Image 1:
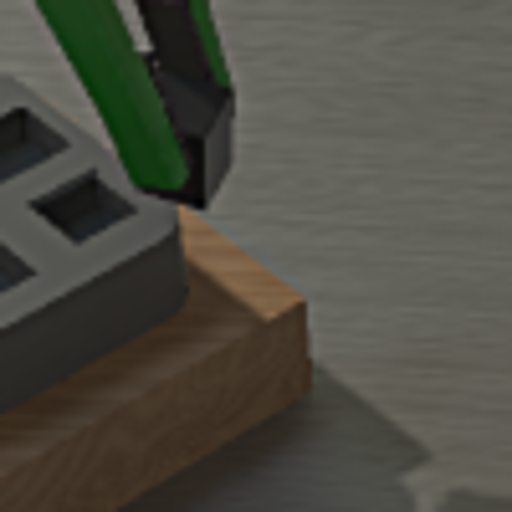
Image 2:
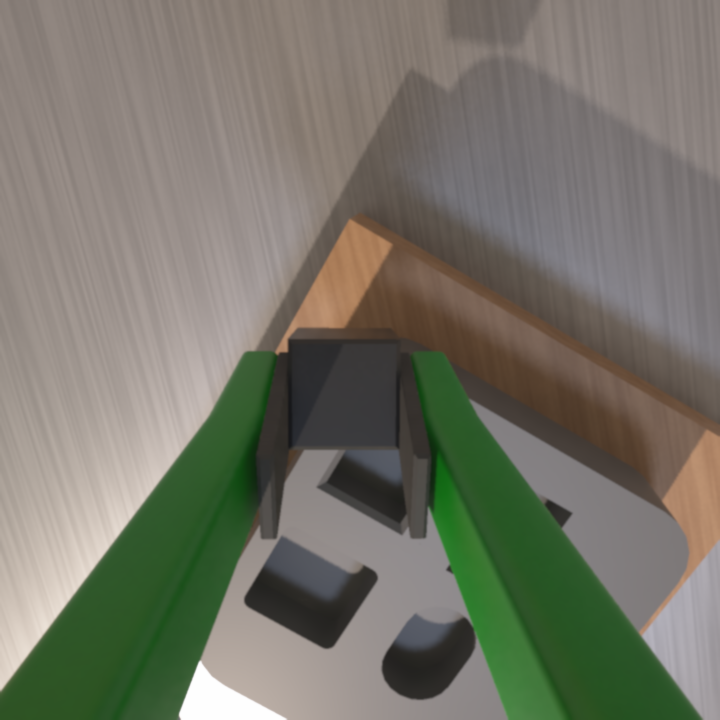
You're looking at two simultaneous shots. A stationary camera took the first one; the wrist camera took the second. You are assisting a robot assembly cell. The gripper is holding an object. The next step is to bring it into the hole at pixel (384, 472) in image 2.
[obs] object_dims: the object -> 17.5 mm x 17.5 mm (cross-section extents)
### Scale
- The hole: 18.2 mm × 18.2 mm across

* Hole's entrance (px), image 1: (86, 205)
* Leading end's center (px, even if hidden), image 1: (185, 178)
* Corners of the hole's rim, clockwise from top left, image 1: (32, 204), (95, 171), (139, 206), (77, 240)
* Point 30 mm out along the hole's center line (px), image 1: (71, 103)
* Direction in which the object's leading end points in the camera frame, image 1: [0.02, 0.77, 0.64]
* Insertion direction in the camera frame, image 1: [0.10, 0.85, 0.52]
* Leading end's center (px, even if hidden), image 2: (344, 373)
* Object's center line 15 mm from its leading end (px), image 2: (344, 385)
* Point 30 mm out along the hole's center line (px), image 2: (375, 543)
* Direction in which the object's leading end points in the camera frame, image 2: [-0.03, -0.12, 0.99]
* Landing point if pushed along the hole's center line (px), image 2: (348, 363)
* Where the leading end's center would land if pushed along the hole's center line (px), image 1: (188, 203)

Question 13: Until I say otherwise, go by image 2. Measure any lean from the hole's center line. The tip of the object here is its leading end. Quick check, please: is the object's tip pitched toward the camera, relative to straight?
No

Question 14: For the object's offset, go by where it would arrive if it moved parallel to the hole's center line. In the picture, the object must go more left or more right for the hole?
More right

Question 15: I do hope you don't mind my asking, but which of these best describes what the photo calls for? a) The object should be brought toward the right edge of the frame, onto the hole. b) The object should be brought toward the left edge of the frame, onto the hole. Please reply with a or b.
a

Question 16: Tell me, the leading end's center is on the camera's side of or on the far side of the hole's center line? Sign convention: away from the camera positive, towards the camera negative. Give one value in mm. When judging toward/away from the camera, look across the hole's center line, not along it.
-21.1

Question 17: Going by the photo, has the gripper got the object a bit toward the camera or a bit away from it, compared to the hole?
A bit toward the camera, 21.1 mm.

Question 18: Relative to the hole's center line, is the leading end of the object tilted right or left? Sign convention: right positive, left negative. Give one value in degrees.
-4

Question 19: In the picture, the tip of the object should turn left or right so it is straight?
right

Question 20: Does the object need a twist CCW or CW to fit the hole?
It needs a 30° twist CW.

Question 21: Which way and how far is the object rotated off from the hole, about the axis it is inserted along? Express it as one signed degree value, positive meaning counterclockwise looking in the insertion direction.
+30°

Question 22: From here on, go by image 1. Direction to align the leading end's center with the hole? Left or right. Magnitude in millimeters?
23.9 mm left

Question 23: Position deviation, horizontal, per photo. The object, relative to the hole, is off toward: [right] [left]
Right

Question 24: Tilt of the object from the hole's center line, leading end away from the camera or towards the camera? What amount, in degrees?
9 deg away
